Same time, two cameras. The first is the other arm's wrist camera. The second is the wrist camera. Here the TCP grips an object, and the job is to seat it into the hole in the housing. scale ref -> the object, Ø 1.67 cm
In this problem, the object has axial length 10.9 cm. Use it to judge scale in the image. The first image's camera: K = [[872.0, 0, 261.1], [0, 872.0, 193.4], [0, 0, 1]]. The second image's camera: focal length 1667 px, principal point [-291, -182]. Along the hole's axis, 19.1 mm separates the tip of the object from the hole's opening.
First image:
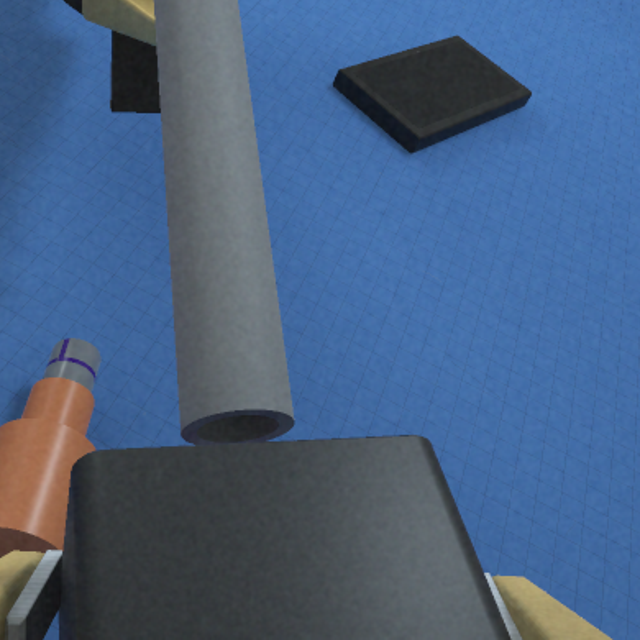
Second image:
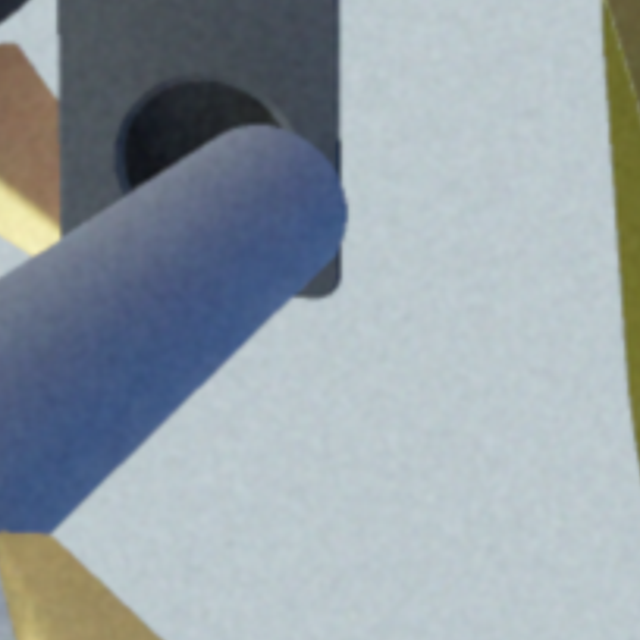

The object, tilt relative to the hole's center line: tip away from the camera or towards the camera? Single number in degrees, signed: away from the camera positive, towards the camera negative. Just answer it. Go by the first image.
17.5
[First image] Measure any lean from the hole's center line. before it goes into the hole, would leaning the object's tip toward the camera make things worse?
no
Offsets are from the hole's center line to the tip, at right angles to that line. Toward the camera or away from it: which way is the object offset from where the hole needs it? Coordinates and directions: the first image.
Away
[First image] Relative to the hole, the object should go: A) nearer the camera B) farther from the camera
A
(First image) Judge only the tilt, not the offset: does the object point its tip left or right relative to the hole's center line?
left
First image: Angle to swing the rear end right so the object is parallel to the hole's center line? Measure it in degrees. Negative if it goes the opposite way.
-6.3
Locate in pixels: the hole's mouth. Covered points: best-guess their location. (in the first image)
[278, 522]
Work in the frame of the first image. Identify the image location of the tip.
[238, 429]
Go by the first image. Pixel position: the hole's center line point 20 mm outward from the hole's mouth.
[249, 395]
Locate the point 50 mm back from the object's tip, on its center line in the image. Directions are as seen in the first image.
[210, 151]
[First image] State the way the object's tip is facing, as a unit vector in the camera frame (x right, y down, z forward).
[0.11, 0.84, -0.54]
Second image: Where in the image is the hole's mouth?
[206, 162]
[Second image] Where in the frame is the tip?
[267, 202]
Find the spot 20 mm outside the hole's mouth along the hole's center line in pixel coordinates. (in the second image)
[204, 207]
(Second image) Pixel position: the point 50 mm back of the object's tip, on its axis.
[80, 351]
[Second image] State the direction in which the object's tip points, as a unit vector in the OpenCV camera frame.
[0.58, -0.06, 0.81]
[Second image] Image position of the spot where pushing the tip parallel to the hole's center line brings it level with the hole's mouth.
[263, 159]
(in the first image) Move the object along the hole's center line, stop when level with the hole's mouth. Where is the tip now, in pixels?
[263, 550]
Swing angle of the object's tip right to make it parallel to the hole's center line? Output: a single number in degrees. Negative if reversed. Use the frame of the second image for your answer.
-18.6
